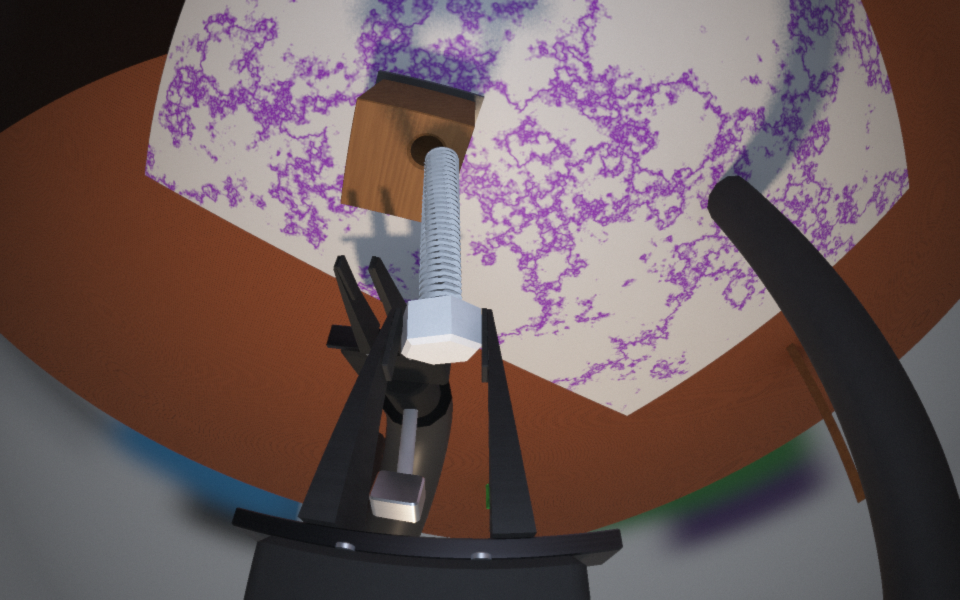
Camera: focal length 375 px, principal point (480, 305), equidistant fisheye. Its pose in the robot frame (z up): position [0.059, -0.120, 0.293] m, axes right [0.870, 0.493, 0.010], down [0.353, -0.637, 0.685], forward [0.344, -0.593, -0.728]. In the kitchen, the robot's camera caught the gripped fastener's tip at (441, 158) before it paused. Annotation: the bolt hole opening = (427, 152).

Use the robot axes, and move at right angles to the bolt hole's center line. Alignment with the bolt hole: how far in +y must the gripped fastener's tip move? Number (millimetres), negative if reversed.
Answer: -3
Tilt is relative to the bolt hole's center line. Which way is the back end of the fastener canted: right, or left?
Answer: It's canted right.
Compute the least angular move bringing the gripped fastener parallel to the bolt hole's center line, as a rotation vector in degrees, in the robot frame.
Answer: [-17, -12, 0]
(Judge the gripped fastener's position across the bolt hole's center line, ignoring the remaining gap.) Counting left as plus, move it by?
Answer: 10 mm
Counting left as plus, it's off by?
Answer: -10 mm
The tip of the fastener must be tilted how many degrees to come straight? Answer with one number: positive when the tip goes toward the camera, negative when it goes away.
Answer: -19.4°
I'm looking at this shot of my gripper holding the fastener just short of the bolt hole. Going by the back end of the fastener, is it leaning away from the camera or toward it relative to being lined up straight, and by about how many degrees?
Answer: Away from the camera, 19.4°
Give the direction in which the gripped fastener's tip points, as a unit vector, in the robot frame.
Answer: [-0.21, 0.29, -0.93]
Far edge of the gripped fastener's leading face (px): (437, 169)
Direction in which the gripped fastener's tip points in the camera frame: [-0.05, -0.90, 0.43]
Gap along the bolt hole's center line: 7 mm
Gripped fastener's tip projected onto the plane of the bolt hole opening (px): (442, 154)
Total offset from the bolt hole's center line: 10 mm
